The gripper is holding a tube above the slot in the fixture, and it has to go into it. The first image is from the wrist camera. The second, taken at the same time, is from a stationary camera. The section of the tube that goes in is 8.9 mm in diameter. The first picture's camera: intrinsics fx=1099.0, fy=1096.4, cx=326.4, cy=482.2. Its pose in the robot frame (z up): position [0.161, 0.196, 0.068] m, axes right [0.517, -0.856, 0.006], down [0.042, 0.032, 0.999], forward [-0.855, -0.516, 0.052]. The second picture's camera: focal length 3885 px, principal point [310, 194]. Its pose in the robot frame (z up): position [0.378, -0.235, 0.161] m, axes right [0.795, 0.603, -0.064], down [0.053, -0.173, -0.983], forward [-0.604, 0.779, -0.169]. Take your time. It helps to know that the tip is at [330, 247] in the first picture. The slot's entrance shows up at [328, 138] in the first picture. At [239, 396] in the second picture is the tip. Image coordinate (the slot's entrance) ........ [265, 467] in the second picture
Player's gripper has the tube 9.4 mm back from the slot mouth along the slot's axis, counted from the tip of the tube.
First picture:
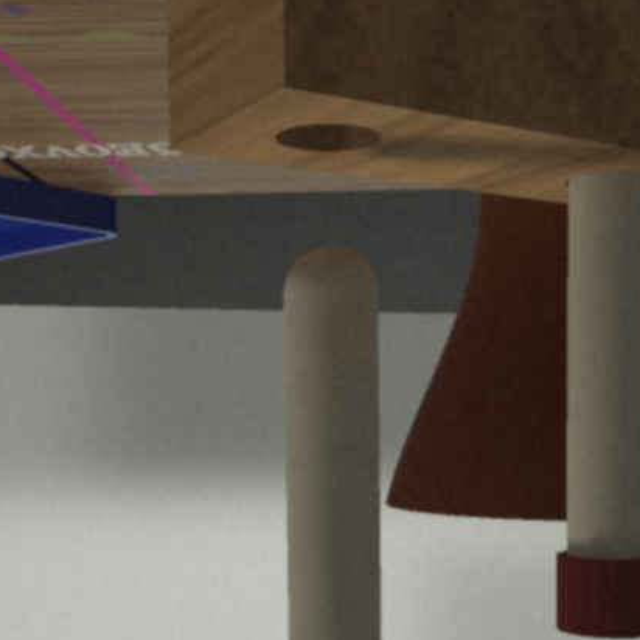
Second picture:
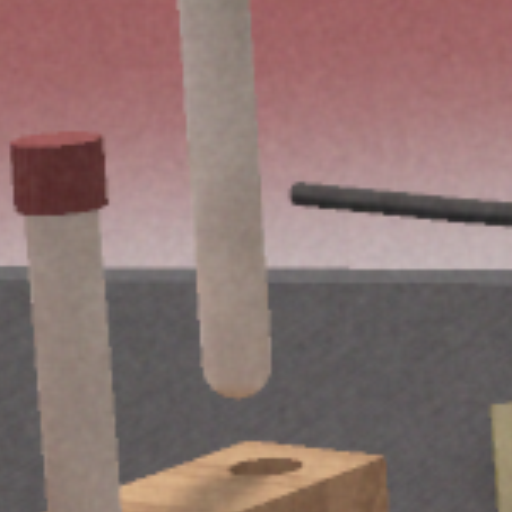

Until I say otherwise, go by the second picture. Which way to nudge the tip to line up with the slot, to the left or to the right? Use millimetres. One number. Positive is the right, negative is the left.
2.8
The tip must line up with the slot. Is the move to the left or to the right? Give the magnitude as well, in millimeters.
right, 2.8 mm
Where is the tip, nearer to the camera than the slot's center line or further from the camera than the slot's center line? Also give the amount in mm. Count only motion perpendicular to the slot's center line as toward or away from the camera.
further, 0.3 mm
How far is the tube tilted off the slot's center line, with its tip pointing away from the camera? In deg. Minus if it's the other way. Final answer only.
0
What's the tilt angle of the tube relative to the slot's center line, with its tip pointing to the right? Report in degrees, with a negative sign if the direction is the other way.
0
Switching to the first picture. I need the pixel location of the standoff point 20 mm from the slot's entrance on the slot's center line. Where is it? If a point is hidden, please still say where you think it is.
[329, 358]
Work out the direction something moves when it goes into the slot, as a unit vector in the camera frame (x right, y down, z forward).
[-0.01, -1.00, -0.05]
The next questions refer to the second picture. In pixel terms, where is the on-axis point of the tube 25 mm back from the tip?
[226, 206]
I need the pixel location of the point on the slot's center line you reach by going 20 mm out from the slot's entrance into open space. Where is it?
[255, 315]
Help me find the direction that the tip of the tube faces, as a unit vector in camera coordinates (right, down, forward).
[0.06, 0.98, 0.18]
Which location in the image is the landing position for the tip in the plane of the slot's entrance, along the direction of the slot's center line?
[244, 468]
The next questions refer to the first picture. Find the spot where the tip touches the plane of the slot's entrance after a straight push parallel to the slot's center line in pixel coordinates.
[329, 146]
